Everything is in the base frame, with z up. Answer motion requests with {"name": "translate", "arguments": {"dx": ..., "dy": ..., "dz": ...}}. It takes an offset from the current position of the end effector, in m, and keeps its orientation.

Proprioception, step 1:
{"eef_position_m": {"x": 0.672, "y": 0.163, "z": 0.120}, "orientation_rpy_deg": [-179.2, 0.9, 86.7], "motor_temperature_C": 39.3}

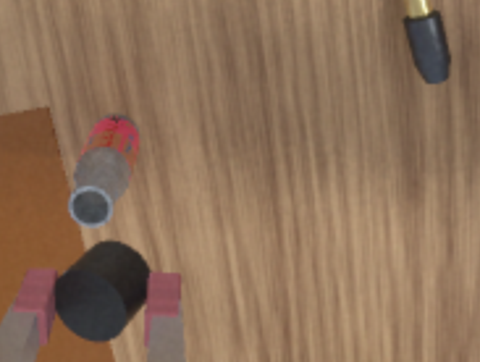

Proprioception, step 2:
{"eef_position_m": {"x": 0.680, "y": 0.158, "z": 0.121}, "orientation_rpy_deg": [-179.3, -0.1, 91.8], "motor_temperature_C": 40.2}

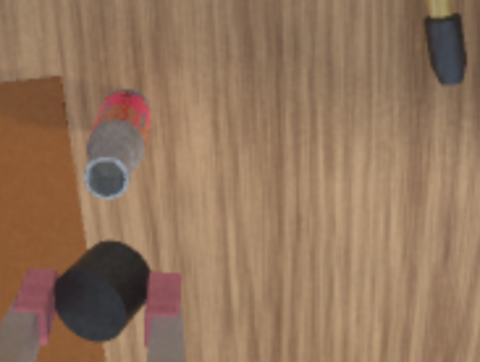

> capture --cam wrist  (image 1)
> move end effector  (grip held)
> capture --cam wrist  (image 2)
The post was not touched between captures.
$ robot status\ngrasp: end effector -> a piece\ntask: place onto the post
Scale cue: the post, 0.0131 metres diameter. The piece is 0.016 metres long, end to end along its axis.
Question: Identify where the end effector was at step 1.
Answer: {"x": 0.672, "y": 0.163, "z": 0.120}

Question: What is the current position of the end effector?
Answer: {"x": 0.680, "y": 0.158, "z": 0.121}

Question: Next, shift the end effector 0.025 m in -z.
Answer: {"name": "translate", "arguments": {"dx": 0.000, "dy": 0.000, "dz": -0.025}}
